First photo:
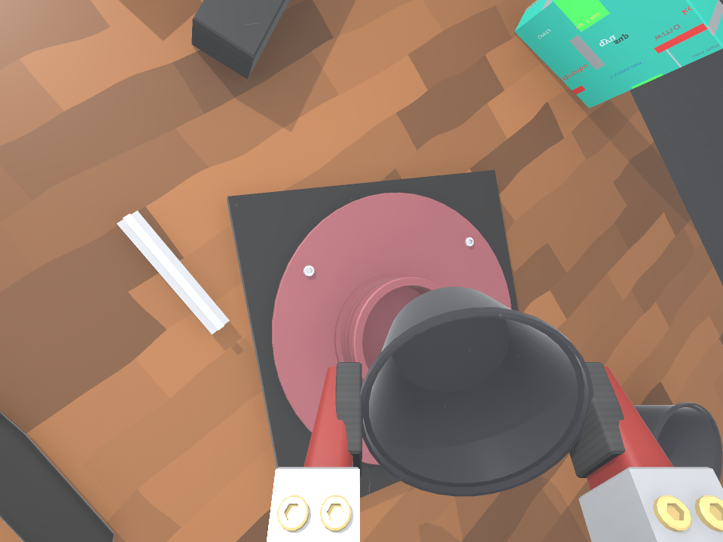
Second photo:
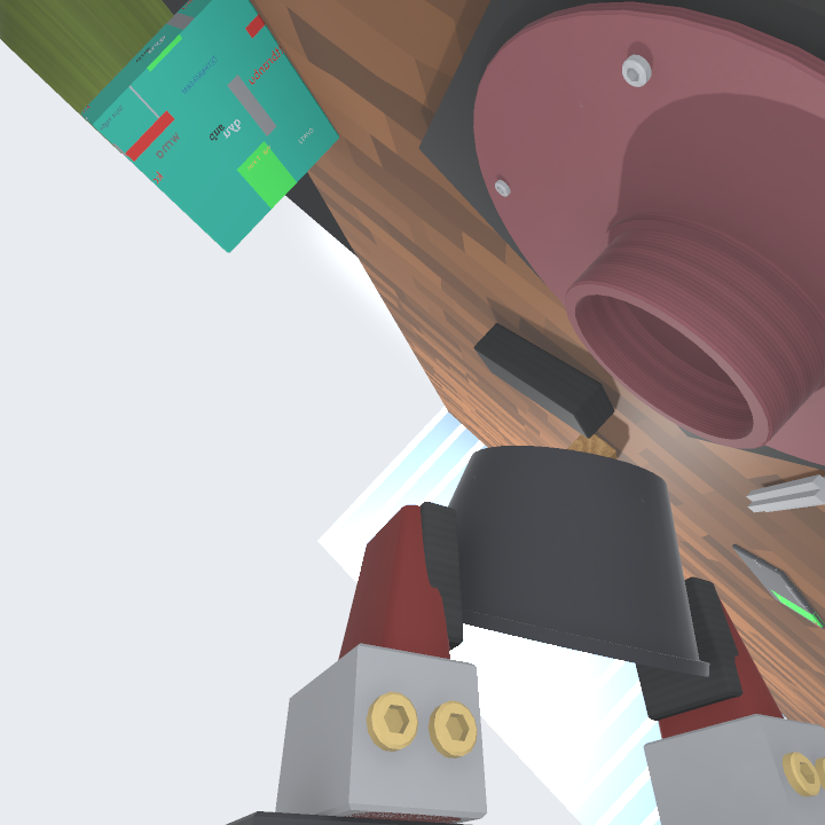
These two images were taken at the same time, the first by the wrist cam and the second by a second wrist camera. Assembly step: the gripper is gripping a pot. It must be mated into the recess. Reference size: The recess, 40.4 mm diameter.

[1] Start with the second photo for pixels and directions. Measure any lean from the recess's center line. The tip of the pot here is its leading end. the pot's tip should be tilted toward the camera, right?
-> yes
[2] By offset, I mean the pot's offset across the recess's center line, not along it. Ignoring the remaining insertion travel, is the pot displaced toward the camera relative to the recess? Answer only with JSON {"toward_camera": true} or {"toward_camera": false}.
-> {"toward_camera": false}
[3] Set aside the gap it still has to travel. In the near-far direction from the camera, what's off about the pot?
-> It's too far from the camera.
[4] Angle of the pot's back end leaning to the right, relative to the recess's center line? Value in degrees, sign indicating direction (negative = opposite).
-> 33
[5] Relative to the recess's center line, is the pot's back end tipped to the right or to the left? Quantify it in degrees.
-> right, 33 degrees
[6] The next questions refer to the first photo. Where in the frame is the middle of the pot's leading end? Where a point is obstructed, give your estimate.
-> (449, 342)
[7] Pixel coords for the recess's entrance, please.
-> (412, 340)
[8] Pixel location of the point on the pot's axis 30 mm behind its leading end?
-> (473, 410)
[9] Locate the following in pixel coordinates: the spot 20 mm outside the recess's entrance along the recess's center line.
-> (443, 346)
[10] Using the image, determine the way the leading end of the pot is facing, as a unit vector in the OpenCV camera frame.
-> [0.00, -0.39, 0.92]
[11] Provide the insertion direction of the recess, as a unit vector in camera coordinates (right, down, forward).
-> [-0.39, 0.04, 0.92]
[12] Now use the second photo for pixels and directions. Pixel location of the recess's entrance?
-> (656, 368)
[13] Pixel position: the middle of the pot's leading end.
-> (564, 474)
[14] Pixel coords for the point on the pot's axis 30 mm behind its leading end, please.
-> (542, 630)
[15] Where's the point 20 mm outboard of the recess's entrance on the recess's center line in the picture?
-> (586, 443)
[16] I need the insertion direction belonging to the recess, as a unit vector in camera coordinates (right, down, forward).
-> [0.68, -0.73, 0.02]
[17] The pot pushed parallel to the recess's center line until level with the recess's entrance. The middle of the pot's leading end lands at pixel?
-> (655, 376)
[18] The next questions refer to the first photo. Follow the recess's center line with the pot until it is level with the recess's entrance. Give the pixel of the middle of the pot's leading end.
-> (405, 334)
